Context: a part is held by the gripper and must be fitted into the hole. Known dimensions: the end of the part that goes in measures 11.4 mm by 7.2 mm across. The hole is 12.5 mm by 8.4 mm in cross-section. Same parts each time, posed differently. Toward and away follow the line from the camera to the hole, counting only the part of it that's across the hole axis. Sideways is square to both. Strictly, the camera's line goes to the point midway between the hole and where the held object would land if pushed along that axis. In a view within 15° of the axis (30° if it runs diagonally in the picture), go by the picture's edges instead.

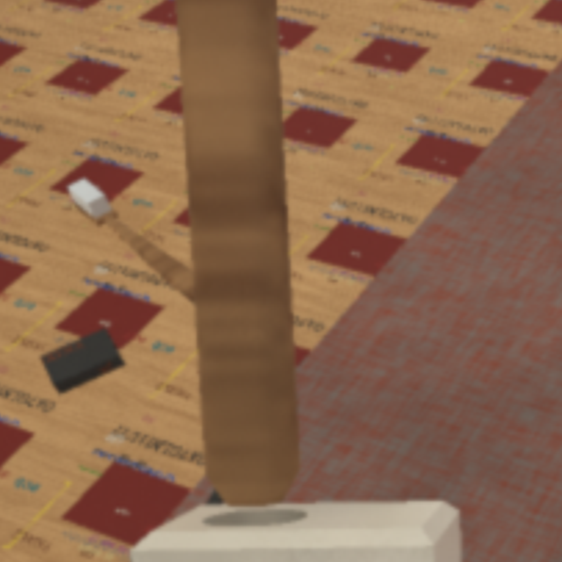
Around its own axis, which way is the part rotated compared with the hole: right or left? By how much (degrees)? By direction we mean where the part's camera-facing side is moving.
0.0 degrees
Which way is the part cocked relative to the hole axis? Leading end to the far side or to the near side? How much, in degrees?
0.0 degrees
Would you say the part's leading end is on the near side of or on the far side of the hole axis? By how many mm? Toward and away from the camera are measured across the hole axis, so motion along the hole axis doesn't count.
0.0 mm

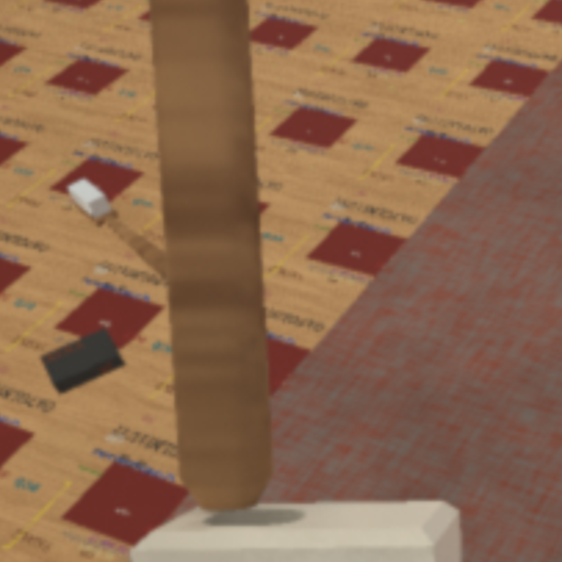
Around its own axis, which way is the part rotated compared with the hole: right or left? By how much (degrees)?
0.0 degrees
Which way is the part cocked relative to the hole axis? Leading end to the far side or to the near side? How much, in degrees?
0.0 degrees
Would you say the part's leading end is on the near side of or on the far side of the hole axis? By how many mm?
3.9 mm to the far side

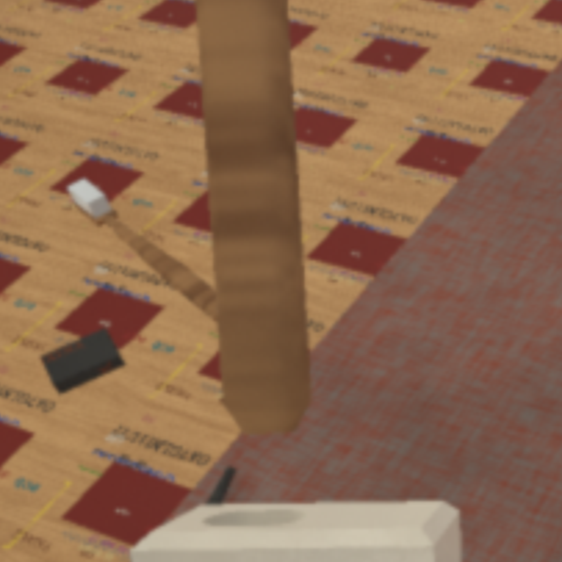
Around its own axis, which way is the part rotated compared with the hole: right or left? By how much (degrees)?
3.5 degrees left
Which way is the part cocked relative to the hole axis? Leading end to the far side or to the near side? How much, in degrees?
2.2 degrees to the near side
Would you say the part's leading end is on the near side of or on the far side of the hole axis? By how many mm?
8.2 mm to the far side

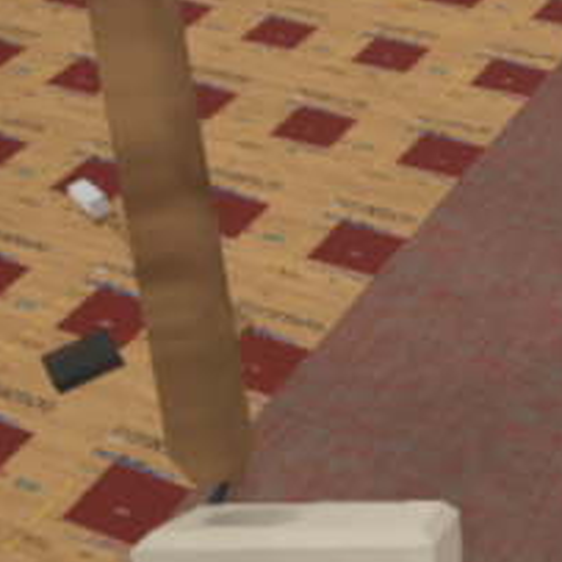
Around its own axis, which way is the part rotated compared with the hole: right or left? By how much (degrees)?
18.5 degrees left
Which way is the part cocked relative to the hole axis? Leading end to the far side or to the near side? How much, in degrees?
2.8 degrees to the near side
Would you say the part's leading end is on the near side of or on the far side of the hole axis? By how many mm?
5.1 mm to the far side

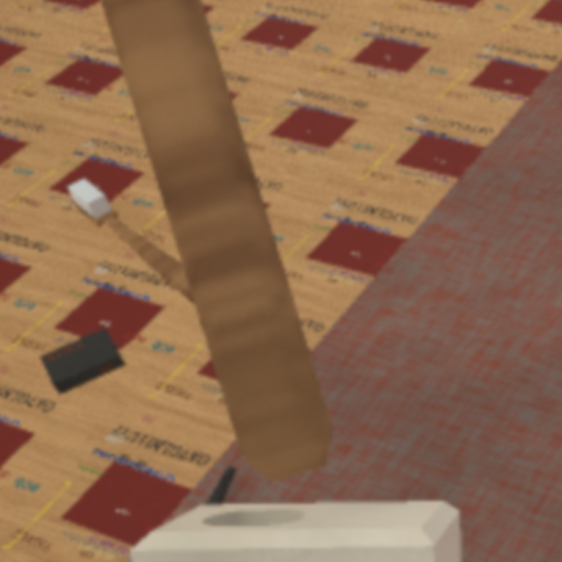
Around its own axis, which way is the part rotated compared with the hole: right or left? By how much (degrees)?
2.2 degrees right
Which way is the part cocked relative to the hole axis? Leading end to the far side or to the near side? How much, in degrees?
11.0 degrees to the near side
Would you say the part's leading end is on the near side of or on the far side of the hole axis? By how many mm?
2.5 mm to the near side

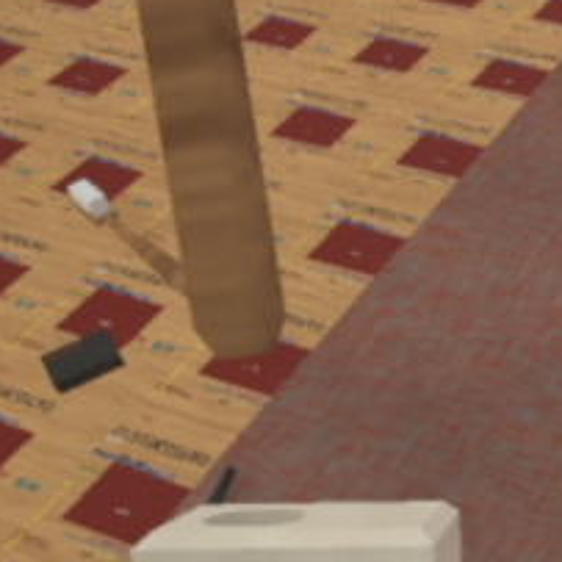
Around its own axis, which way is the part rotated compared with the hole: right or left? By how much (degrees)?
10.5 degrees left
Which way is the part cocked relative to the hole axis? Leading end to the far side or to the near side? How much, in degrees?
2.6 degrees to the near side
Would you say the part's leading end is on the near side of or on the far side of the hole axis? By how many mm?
0.1 mm to the near side

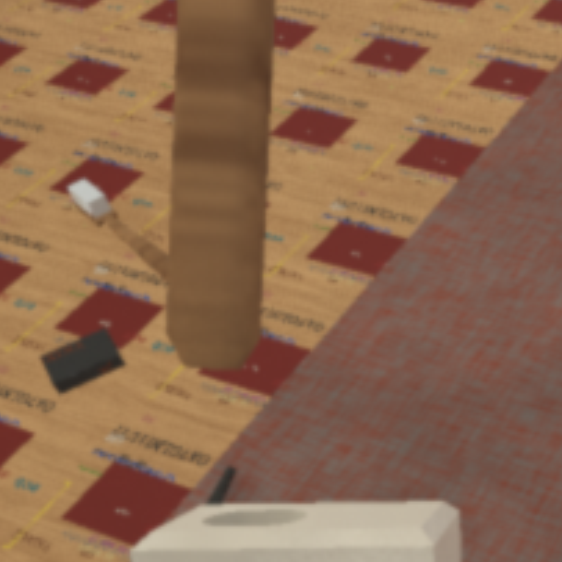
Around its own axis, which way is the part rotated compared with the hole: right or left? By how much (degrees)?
0.0 degrees
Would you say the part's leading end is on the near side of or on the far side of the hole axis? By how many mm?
5.4 mm to the far side

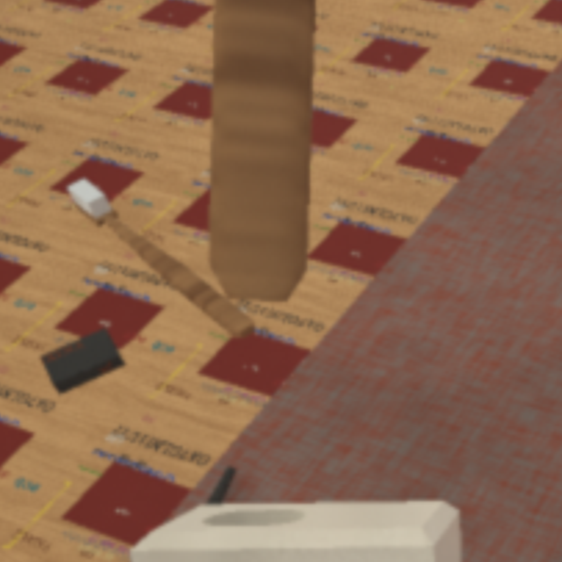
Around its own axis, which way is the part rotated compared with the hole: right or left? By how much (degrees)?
13.8 degrees right
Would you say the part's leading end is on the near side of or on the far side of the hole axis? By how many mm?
0.2 mm to the far side
